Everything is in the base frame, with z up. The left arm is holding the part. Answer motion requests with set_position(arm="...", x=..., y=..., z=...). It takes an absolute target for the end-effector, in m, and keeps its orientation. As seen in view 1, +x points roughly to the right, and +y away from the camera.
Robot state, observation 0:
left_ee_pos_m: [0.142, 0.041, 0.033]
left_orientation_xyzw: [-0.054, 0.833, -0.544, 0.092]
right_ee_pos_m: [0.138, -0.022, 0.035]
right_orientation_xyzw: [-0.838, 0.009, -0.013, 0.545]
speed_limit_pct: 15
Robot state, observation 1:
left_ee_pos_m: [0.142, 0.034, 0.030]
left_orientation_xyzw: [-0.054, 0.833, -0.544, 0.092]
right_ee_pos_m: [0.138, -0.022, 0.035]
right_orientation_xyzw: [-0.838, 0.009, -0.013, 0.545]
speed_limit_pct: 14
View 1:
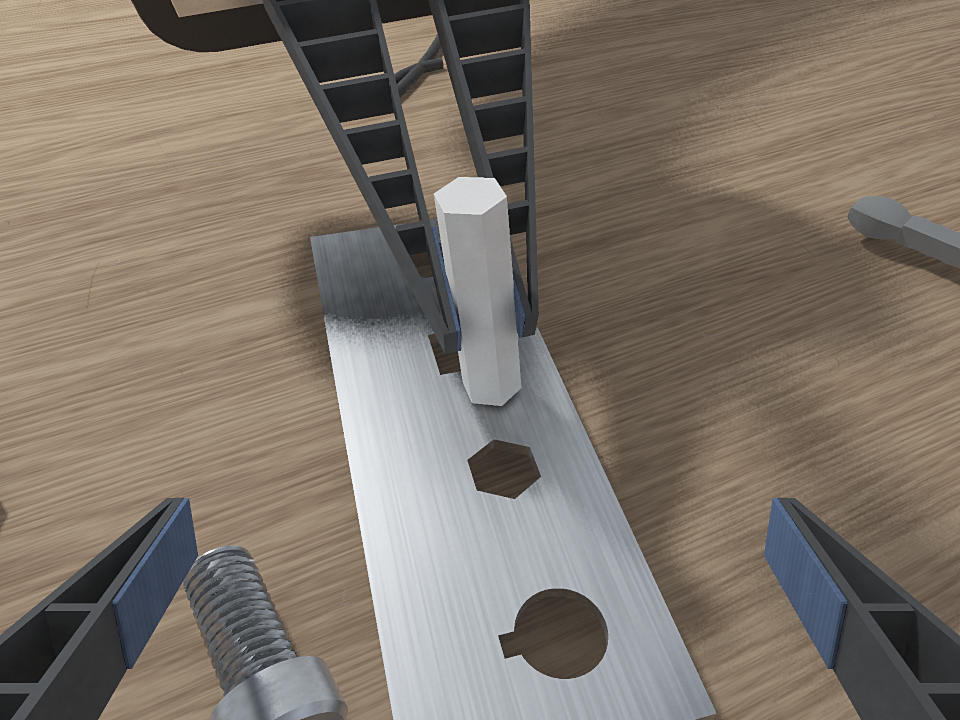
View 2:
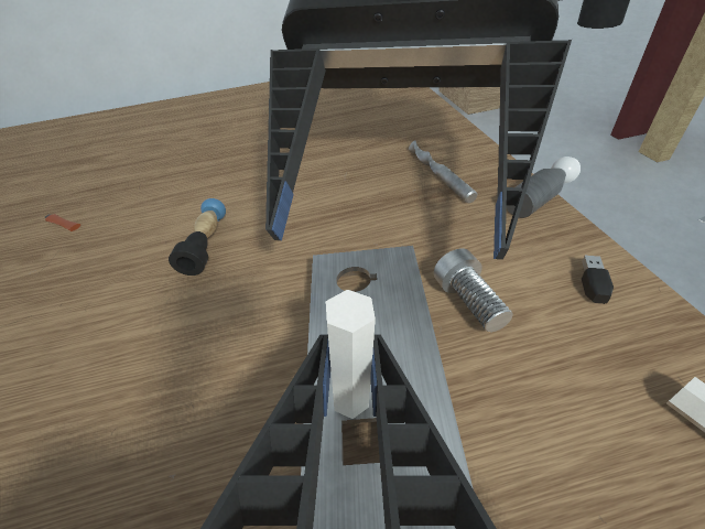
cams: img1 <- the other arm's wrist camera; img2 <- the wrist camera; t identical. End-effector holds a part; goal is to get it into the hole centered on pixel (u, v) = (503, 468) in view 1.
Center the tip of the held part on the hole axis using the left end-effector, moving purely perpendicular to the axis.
set_position(arm="left", x=0.144, y=0.007, z=0.030)
